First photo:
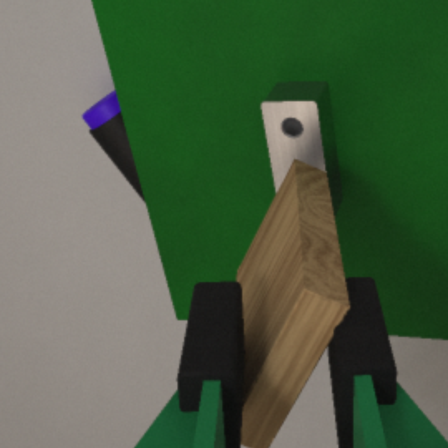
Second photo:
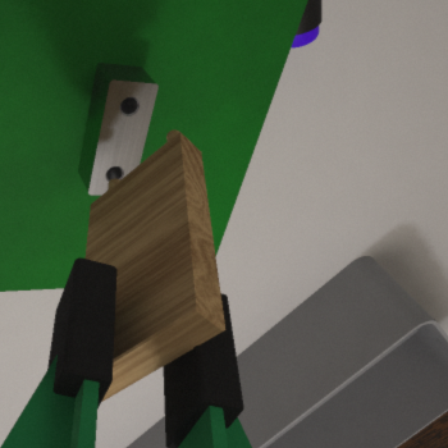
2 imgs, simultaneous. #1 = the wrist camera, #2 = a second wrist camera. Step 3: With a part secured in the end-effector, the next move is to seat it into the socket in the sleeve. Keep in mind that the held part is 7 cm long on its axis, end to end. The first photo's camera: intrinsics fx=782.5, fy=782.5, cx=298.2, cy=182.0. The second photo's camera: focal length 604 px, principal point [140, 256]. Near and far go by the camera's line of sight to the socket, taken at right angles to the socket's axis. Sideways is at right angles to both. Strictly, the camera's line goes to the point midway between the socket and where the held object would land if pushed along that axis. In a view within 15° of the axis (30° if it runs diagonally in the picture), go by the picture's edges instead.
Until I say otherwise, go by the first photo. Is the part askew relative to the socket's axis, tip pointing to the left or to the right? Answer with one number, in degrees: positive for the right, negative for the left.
-12
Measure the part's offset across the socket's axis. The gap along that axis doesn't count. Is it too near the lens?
No
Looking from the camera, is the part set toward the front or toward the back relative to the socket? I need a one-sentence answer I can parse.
It is set toward the back.
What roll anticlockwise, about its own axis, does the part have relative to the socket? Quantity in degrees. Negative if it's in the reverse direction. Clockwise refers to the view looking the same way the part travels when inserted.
-32
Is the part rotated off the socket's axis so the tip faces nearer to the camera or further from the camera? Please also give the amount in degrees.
16° further
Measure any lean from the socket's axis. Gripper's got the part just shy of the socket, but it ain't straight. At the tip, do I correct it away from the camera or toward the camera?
Toward
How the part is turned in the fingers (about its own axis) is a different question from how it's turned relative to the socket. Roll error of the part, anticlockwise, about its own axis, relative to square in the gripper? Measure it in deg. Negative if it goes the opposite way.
-27
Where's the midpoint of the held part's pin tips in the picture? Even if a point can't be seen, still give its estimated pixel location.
[280, 207]
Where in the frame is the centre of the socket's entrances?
[297, 166]
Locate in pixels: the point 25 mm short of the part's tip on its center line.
[281, 253]
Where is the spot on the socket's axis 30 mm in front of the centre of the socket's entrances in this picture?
[264, 227]
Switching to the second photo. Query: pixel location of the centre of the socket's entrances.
[122, 141]
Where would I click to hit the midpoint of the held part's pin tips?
[143, 160]
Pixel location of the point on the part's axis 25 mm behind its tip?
[144, 215]
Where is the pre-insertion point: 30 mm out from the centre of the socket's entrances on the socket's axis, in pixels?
[156, 194]
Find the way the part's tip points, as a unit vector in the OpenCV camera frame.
[0.00, -0.67, 0.74]
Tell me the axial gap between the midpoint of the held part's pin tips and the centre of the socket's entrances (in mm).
16.5
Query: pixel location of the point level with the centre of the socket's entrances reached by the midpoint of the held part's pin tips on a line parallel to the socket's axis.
[125, 133]
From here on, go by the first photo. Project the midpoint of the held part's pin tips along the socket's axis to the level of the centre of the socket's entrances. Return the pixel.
[297, 175]
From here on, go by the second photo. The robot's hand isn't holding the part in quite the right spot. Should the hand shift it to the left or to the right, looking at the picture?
It should shift it to the left.
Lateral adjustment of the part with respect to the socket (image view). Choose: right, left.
Left
